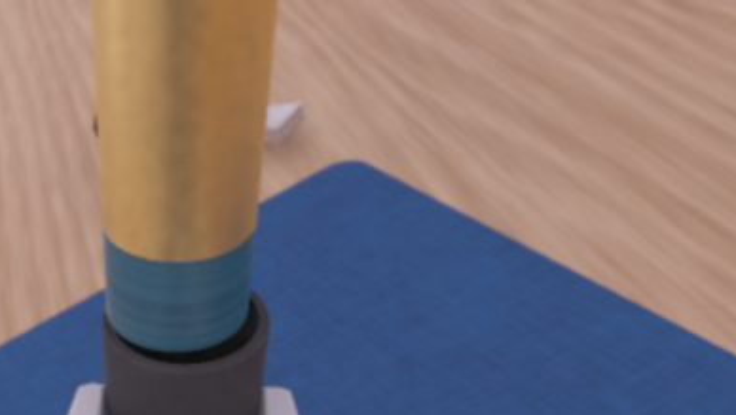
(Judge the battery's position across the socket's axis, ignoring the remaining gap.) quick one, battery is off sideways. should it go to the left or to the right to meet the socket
to the right
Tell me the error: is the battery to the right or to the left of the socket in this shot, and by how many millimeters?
To the left, 1.1 millimeters
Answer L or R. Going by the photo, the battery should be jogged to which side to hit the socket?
R
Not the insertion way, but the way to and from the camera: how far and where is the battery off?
1.1 mm too far from the camera
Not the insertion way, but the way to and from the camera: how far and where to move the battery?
1.1 mm closer to the camera
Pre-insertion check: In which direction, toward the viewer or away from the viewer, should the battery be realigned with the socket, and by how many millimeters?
Toward the viewer, 1.1 mm
